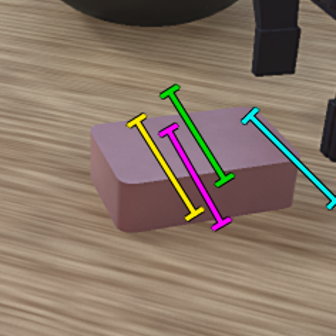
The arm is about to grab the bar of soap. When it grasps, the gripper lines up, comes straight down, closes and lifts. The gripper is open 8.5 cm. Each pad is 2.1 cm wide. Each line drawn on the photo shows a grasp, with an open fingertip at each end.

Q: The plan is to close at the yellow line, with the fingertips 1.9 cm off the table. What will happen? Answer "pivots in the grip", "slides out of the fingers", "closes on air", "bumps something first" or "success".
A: success
